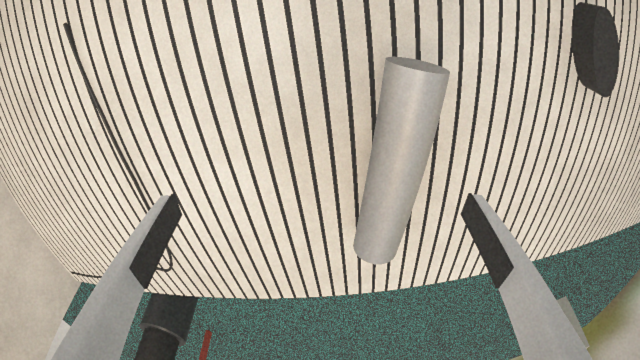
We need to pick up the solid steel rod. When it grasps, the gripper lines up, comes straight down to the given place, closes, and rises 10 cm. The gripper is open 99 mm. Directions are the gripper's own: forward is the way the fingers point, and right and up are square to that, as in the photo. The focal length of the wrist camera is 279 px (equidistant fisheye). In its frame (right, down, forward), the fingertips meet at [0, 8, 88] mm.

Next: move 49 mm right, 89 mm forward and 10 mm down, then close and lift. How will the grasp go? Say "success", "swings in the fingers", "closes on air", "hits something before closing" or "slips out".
swings in the fingers

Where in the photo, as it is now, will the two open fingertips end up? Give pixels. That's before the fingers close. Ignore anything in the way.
[320, 122] and [469, 127]

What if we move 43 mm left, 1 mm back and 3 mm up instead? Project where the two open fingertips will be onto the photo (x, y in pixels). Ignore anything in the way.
[91, 196] and [341, 200]

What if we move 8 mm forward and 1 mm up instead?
[186, 187] and [455, 187]
